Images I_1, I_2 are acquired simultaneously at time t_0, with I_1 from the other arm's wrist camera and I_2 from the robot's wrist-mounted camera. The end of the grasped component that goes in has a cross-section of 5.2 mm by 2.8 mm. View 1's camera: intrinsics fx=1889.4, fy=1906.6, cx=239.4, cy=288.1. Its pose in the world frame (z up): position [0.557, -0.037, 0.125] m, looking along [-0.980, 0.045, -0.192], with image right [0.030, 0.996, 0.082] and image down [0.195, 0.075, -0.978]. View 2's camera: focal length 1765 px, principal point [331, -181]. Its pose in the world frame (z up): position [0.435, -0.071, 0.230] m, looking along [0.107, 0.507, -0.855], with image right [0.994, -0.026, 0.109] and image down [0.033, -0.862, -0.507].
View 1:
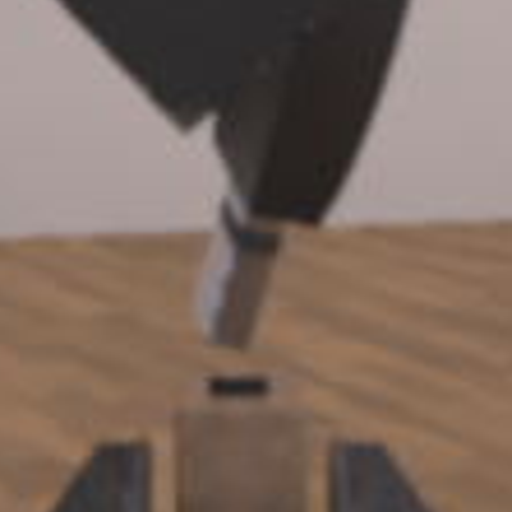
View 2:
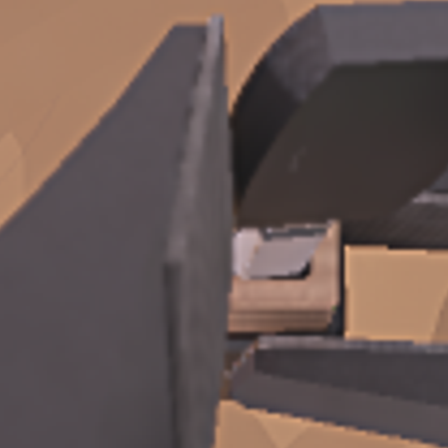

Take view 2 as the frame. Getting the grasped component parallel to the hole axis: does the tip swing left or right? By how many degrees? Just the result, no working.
Right, 14°
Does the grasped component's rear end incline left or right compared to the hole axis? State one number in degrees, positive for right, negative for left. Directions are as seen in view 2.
14
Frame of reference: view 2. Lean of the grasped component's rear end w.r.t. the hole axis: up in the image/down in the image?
Up
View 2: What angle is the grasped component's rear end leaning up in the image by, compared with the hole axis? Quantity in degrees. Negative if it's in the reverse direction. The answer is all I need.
15
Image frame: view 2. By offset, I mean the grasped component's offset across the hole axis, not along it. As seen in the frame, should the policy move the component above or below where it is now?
Above
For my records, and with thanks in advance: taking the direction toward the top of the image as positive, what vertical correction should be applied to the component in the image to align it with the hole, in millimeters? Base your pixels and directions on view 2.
+1.1 mm
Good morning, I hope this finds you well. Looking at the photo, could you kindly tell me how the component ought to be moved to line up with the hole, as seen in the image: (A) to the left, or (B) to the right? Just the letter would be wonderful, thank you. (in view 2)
B
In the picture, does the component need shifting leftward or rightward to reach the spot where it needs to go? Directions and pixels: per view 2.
It needs shifting rightward.
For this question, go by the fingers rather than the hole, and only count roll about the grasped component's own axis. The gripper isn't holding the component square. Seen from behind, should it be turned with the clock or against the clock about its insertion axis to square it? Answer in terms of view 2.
It should be turned with the clock.
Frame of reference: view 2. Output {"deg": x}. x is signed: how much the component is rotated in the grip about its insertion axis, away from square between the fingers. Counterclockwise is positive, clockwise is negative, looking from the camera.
{"deg": 15}
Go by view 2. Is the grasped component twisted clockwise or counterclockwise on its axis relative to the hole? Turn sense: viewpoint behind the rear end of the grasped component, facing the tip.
Counterclockwise
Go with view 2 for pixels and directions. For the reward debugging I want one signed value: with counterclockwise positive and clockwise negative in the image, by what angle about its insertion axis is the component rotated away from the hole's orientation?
11°
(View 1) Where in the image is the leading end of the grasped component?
[219, 328]
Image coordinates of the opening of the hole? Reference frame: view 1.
[238, 386]
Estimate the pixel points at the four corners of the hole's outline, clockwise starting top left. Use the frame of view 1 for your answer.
[208, 376], [265, 376], [270, 396], [210, 397]
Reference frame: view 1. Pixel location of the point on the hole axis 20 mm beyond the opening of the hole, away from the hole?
[237, 50]
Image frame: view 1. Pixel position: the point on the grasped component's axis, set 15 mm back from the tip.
[288, 98]
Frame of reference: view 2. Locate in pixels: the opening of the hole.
[272, 254]
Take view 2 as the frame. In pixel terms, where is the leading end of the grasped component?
[265, 260]
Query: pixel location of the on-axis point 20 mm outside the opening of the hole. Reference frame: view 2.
[285, 190]
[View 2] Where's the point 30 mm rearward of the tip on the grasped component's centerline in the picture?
[404, 38]
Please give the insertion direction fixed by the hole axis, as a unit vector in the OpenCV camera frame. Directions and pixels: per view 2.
[-0.08, 0.43, 0.90]
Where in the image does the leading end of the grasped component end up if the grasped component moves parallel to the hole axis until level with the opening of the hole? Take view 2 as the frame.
[263, 269]
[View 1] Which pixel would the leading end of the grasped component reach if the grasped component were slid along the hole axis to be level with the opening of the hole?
[220, 384]
